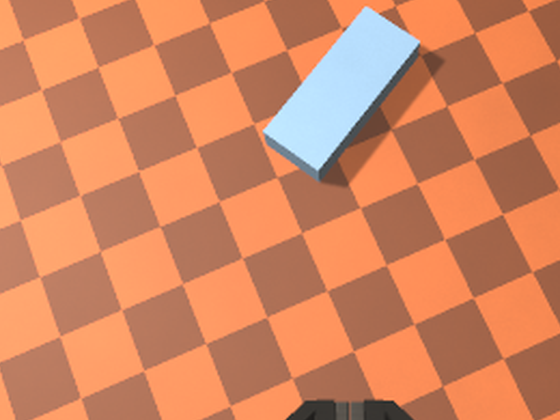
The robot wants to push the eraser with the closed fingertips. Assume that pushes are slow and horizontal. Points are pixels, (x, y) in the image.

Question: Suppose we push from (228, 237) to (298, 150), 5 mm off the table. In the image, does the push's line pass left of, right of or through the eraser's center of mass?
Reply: Through it

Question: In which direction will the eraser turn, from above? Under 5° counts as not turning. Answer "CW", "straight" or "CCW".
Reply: straight
